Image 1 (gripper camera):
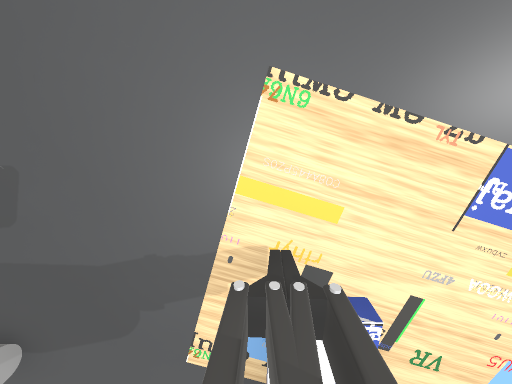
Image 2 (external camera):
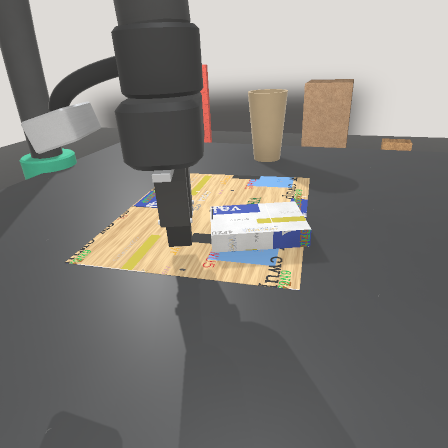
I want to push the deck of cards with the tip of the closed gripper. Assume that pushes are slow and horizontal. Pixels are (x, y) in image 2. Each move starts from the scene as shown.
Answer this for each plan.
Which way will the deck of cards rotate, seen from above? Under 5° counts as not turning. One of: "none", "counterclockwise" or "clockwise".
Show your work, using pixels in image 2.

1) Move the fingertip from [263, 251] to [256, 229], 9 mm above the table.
Center of mass: [256, 225]
Looking along the push, its line passes 1 mm left of the center of mass.
That leaves almost no lever to turn it.
Answer: none

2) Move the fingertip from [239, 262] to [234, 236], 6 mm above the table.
Center of mass: [256, 225]
Looking along the push, its line passes 25 mm left of the center of mass.
Pushing on the left turns it clockwise.
Answer: clockwise

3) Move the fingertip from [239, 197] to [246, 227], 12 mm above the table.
Center of mass: [256, 225]
Looking along the push, its line passes 12 mm right of the center of mass.
Pushing on the right turns it counterclockwise.
Answer: counterclockwise

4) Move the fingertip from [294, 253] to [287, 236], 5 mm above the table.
Center of mass: [256, 225]
Looking along the push, its line passes 27 mm right of the center of mass.
Pushing on the right turns it counterclockwise.
Answer: counterclockwise

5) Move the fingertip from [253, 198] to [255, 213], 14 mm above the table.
Center of mass: [256, 225]
The line of the push goes through the center of mass.
That leaves almost no lever to turn it.
Answer: none

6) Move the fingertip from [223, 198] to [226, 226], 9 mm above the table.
Center of mass: [256, 225]
Looking along the push, its line passes 31 mm right of the center of mass.
Pushing on the right turns it counterclockwise.
Answer: counterclockwise
